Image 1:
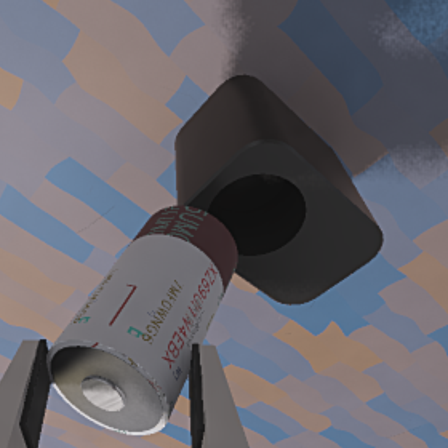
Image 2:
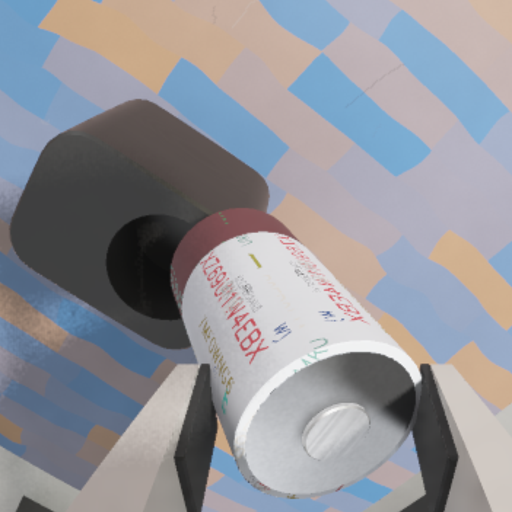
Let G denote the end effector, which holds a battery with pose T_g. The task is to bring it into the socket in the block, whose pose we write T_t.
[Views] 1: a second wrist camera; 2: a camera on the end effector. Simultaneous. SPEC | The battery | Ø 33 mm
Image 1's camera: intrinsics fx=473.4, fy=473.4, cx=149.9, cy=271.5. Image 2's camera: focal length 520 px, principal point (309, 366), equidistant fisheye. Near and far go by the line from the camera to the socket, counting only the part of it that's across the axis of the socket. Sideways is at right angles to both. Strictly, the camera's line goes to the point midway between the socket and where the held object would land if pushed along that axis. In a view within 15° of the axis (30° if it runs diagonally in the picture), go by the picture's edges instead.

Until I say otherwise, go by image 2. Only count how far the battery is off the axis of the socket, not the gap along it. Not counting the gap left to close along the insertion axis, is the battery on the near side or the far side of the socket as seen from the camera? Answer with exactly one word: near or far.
near

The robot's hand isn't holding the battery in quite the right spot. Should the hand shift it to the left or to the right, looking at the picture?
It should shift it to the left.

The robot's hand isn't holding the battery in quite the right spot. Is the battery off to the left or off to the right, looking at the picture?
It's off to the right.

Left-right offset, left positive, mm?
-18.2 mm

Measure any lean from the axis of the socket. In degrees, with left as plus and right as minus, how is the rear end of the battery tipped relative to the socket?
-19°

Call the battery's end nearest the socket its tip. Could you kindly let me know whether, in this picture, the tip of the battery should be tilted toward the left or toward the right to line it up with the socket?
The tip should be tilted toward the right.
